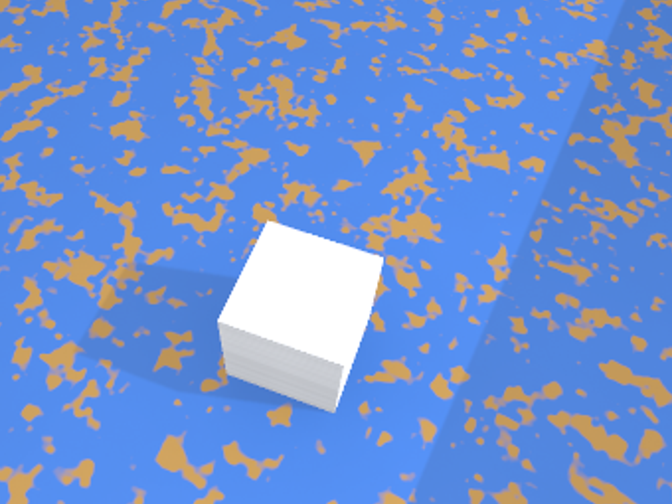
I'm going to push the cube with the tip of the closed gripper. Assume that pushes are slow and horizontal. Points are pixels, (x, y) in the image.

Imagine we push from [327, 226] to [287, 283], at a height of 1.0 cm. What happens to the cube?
It slides, and turns counterclockwise by about 15° (seen from above).
